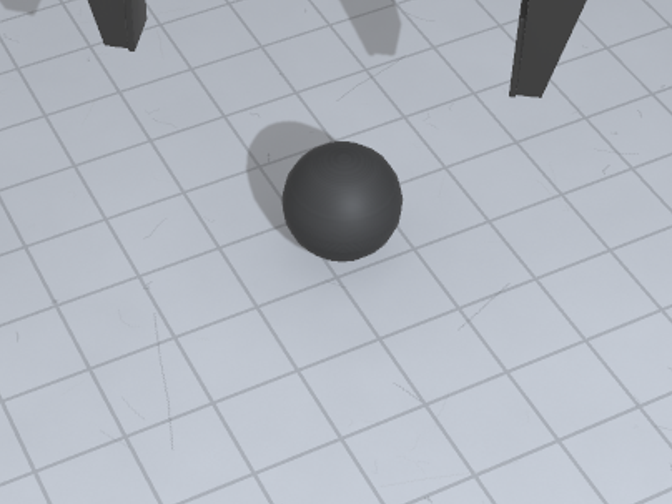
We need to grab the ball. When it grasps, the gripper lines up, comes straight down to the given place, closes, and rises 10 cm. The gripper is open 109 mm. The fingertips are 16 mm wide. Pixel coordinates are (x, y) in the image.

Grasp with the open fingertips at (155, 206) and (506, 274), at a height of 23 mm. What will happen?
It slips out as the fingers close.
